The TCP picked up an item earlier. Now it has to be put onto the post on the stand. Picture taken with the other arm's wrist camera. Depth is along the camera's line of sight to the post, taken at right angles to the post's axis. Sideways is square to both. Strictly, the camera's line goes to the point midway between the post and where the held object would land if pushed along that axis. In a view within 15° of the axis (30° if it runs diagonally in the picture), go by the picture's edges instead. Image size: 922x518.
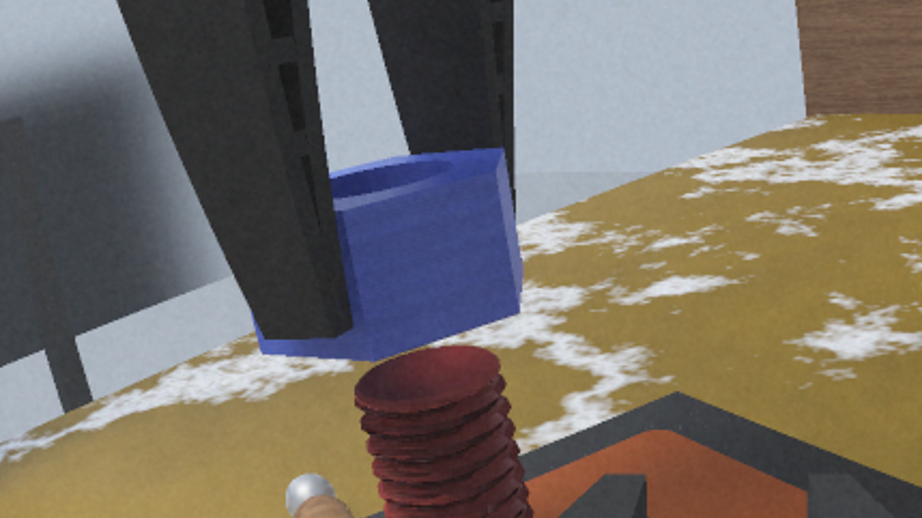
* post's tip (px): (425, 371)
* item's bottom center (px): (398, 311)
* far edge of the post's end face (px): (420, 349)
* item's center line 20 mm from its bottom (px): (372, 182)
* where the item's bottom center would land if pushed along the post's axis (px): (411, 370)
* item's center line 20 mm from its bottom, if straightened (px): (372, 182)

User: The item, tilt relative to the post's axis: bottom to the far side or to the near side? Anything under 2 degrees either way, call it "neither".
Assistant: neither

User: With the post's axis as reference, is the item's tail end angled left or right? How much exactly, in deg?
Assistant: 0 degrees
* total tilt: 0 degrees
